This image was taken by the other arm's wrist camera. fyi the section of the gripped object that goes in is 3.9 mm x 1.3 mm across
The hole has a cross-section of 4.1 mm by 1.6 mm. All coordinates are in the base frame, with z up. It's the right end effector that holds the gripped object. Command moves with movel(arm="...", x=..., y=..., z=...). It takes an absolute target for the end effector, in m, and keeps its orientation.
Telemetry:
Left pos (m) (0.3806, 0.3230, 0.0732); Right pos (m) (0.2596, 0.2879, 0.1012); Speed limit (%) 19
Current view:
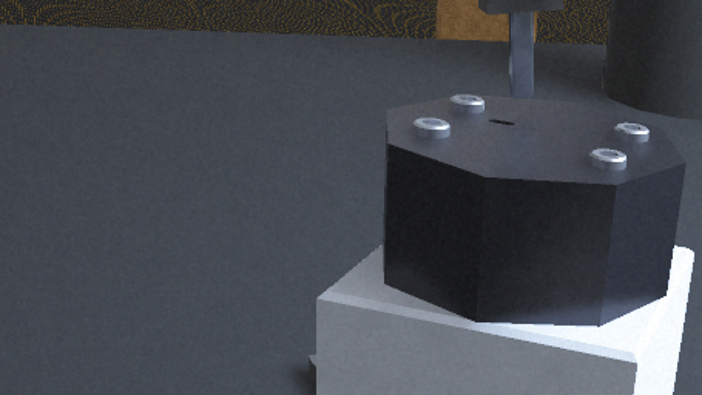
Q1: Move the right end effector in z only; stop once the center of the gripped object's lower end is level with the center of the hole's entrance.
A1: movel(arm="right", x=0.2596, y=0.2879, z=0.0993)
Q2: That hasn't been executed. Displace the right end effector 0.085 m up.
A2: movel(arm="right", x=0.2596, y=0.2879, z=0.1862)
